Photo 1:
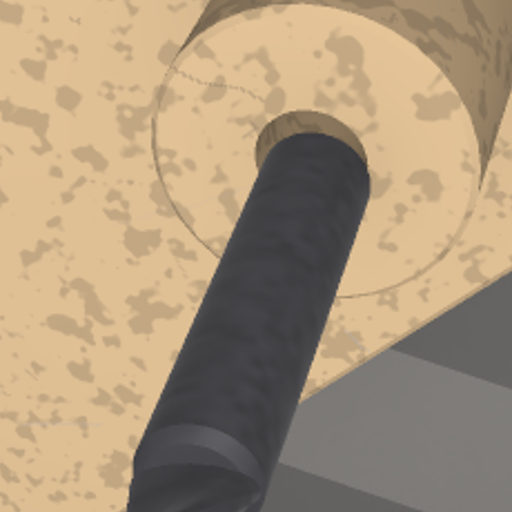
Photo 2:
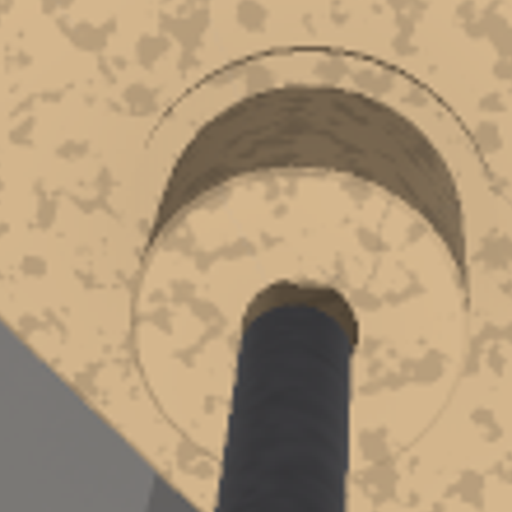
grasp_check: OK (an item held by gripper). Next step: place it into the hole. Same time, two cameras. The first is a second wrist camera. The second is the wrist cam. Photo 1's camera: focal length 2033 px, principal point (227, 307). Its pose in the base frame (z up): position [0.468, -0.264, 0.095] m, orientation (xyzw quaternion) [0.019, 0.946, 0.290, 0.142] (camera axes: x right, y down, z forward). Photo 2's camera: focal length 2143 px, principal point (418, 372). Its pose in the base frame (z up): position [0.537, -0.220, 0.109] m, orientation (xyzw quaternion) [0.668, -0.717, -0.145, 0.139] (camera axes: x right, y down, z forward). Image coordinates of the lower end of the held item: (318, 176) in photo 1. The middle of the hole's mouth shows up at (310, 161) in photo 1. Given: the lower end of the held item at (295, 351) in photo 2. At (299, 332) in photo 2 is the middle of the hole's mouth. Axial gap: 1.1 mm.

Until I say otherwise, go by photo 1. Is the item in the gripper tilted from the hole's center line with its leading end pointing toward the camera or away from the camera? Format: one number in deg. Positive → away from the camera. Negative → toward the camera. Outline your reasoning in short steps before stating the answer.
If it were straight, the item would be seen about 33° from end-on
It's seen about 32° from end-on
Its back end leans 33 - 32 = 1° toward the camera, so its leading end points away from the camera
=> 1
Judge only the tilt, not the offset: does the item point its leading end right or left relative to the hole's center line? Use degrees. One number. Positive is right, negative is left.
-1
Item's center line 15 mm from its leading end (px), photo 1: (255, 334)
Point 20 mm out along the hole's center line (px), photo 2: (279, 503)
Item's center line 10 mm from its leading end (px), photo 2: (287, 437)
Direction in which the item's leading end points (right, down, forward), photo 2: [-0.01, -0.42, 0.91]
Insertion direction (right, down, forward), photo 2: [-0.01, -0.39, 0.92]
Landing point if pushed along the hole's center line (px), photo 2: (296, 343)
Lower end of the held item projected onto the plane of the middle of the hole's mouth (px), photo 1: (322, 165)
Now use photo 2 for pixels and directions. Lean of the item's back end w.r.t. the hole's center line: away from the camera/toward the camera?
Away
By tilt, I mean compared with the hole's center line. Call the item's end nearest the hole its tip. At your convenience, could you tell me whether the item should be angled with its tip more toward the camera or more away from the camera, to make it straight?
Away
